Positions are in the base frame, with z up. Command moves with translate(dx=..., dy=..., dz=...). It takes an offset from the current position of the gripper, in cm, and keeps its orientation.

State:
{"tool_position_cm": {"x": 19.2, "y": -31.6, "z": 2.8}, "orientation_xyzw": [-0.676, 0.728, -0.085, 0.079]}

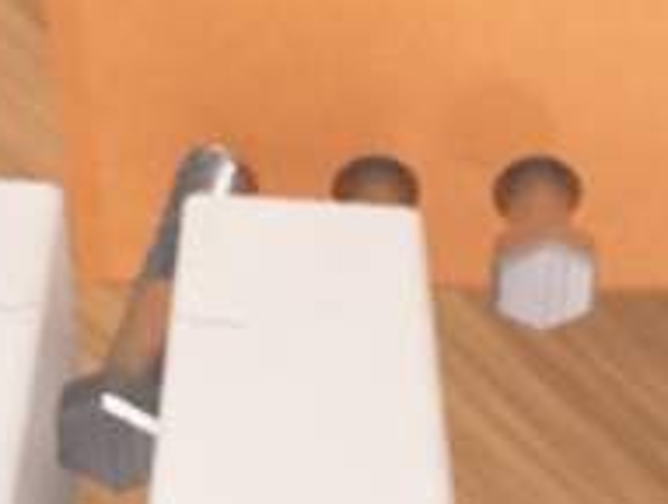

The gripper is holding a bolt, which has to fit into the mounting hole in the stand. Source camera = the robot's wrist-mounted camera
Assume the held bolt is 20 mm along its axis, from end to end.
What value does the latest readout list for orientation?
[-0.676, 0.728, -0.085, 0.079]

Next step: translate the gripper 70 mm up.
translate(dx=0.0, dy=0.0, dz=7.0)
